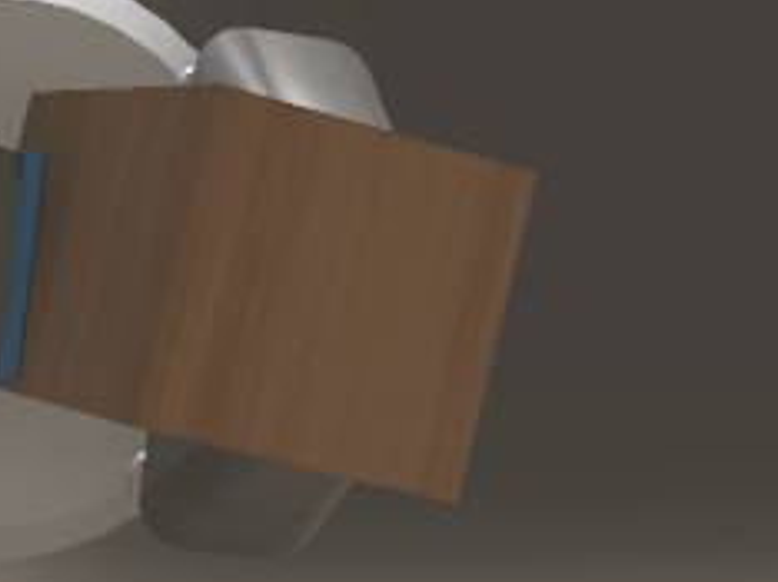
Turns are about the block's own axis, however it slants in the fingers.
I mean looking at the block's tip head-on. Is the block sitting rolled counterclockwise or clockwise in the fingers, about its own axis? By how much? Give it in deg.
7° clockwise
